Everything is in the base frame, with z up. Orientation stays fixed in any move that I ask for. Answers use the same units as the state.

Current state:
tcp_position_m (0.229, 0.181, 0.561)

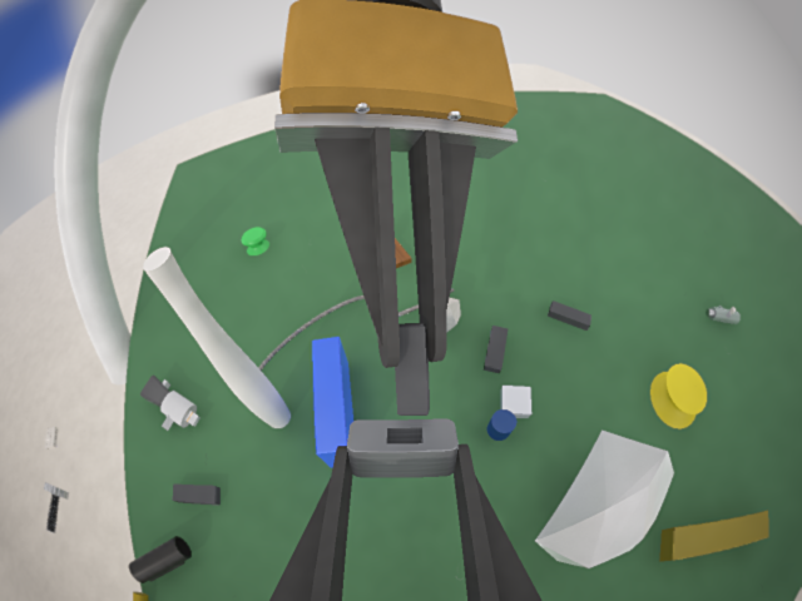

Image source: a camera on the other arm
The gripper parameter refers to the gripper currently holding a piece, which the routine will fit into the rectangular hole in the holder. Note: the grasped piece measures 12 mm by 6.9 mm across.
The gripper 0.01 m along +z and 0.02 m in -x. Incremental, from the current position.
(-0.020, 0.000, 0.010)
